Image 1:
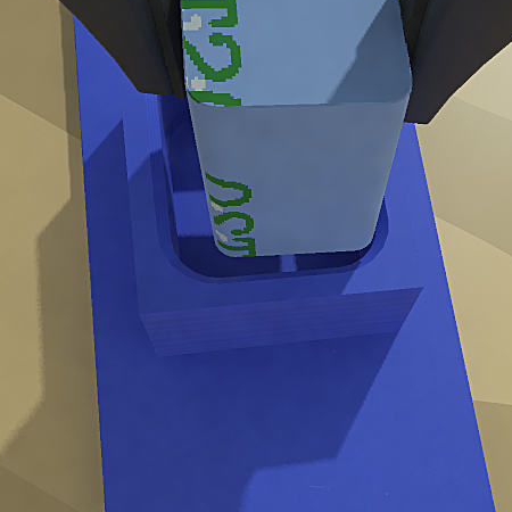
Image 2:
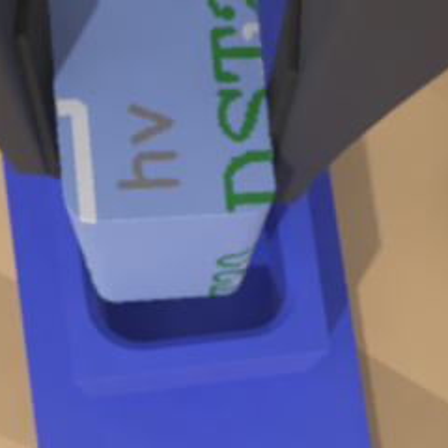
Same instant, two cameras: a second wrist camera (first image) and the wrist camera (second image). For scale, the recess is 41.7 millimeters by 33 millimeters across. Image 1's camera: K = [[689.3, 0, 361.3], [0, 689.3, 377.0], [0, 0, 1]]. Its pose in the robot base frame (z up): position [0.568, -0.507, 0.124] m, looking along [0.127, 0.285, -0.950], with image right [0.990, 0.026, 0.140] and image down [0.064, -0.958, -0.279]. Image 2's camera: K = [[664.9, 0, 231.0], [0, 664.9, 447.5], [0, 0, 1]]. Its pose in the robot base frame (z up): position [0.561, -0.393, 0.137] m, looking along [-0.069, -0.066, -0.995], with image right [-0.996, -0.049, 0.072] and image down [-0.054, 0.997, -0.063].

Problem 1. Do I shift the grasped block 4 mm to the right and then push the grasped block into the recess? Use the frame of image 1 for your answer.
Not yet. That move goes the wrong way. Roll the grasped block 2.5° anticlockwise, as seen from its tail end. Move the grasped block 4 mm to the left. Then push it straight in.

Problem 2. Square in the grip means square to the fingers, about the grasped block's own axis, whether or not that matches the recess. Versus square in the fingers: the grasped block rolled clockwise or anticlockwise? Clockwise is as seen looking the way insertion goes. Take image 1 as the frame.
Anticlockwise
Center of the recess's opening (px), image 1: (265, 151)
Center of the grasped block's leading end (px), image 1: (287, 161)
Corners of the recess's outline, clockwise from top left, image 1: (151, 49), (344, 43), (384, 258), (173, 276)
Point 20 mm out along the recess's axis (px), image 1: (266, 65)
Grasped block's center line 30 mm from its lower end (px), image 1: (289, 15)
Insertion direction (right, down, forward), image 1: [-0.14, 0.28, 0.95]
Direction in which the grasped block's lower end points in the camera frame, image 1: [-0.11, 0.29, 0.95]
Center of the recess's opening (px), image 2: (183, 214)
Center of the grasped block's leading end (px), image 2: (162, 200)
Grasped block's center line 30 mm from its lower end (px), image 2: (161, 101)
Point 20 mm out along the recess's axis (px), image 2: (183, 156)
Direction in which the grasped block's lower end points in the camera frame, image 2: [-0.10, 0.05, 0.99]
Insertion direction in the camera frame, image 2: [-0.07, 0.06, 1.00]
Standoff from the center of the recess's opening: 1 mm
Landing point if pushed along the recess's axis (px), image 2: (162, 202)
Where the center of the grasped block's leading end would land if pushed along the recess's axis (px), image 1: (287, 163)

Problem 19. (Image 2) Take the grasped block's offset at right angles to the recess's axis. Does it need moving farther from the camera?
No.

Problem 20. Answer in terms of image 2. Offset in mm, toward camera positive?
-2 mm
